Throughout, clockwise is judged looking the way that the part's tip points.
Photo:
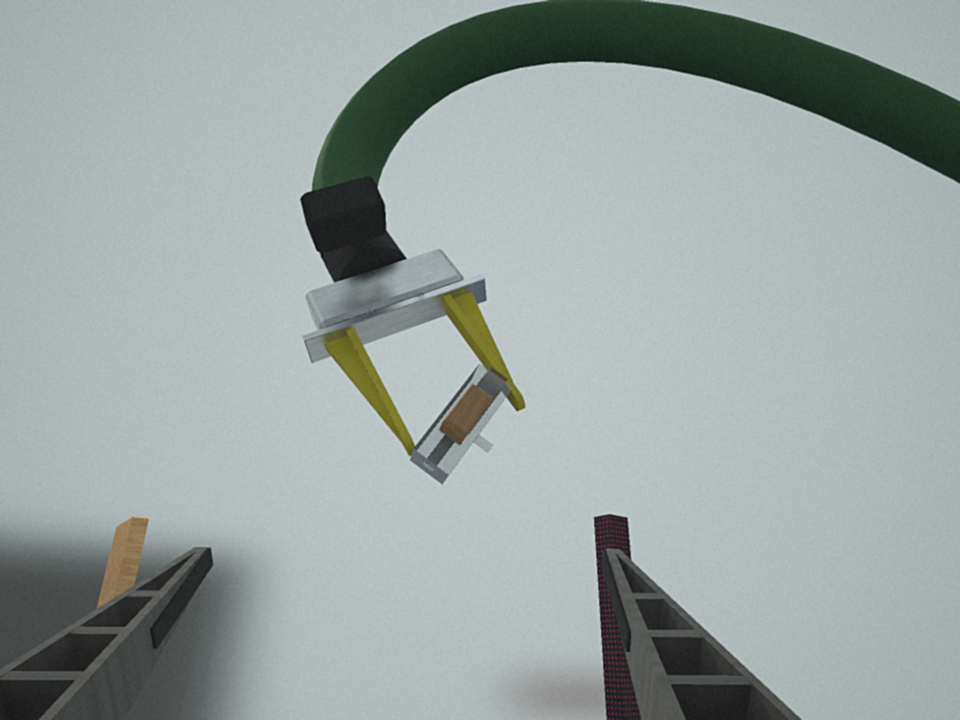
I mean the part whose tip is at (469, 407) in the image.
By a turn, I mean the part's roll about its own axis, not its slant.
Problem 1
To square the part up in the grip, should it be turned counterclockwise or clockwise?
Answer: counterclockwise
